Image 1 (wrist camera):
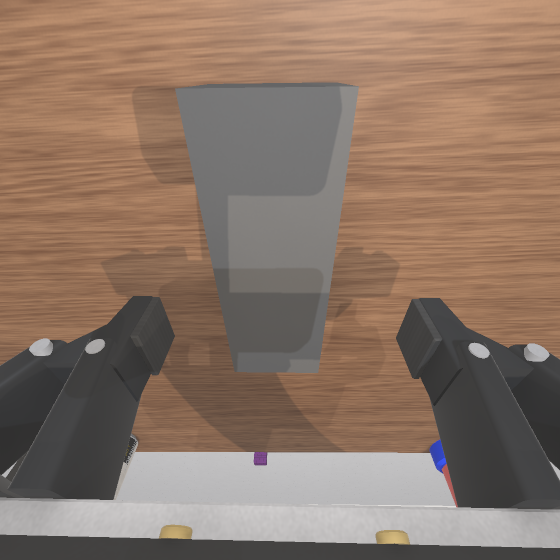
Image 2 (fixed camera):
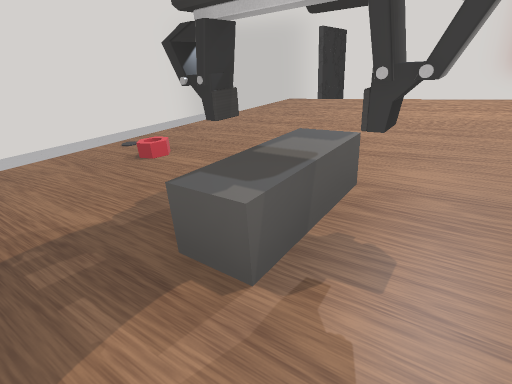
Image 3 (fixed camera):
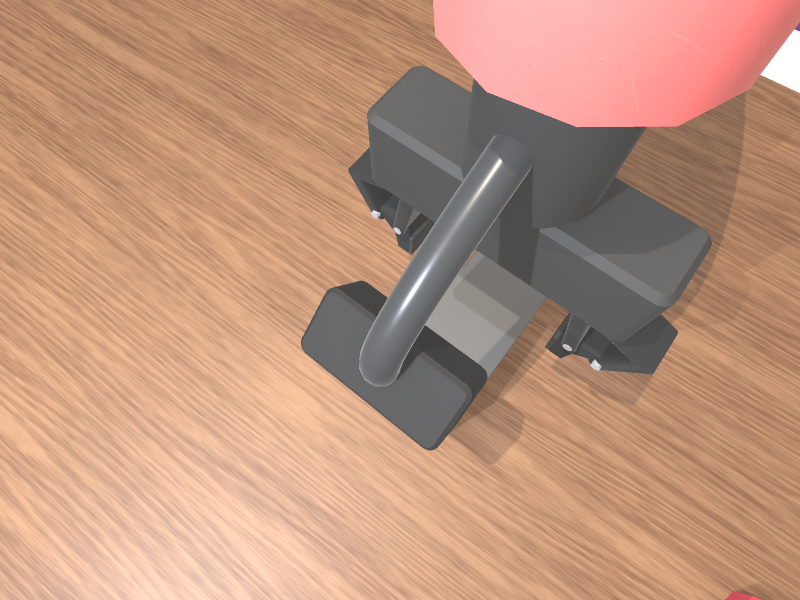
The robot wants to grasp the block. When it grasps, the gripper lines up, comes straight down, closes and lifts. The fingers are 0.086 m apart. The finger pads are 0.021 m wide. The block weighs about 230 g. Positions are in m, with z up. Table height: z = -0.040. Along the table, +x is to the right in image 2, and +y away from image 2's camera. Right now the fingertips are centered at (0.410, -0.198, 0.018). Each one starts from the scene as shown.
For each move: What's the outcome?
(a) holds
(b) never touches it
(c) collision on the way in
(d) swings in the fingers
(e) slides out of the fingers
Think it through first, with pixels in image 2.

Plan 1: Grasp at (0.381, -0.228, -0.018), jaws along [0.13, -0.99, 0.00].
Open fingertips: (232, 178) and (245, 257)
Their height above the table: 0.022 m
Way in: a finger hits the block at (246, 150).
Answer: c

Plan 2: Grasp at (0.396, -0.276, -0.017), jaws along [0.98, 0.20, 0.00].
Open fingertips: (141, 284) and (381, 241)
Their height above the table: 0.023 m
Way in: clear.
Between the pads: nothing. They close 0.006 m to the side of it.
Answer: b

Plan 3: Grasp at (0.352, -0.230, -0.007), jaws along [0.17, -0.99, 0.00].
Open fingertips: (180, 165) and (163, 237)
Their height above the table: 0.033 m
Way in: clear.
The fingers overlap it by 0.006 m from their tips.
They meet a corner or a slope.
That's too steep for friction to hold.
Answer: e

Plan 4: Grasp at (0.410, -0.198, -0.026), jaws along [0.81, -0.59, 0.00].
Open fingertips: (235, 183) and (360, 211)
Their height above the table: 0.014 m
Way in: clear.
The fingers overlap it by 0.026 m from their tips.
Width at the pads: 0.048 m
Once gripped, the pads press on it head-on.
Weight: about 230 g
Center of mass: (283, 183), 0.002 m horizontally from the middle of where it's gripped
The pads can hold that.
Answer: a

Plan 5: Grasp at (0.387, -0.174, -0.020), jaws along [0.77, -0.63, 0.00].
Open fingertips: (207, 164) and (305, 186)
Their height above the table: 0.020 m
Way in: a finger hits the block at (315, 150).
Answer: c

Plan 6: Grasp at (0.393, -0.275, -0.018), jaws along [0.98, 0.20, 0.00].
Open fingertips: (134, 285) and (372, 243)
Their height above the table: 0.022 m
Way in: clear.
Between the pads: nothing. They close 0.004 m to the side of it.
Answer: b

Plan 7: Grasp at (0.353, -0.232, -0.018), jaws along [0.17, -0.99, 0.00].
Open fingertips: (184, 183) and (171, 267)
Their height above the table: 0.022 m
Way in: clear.
The fingers overlap it by 0.018 m from their tips.
They meet a corner or a slope.
That's too steep for friction to hold.
Answer: e
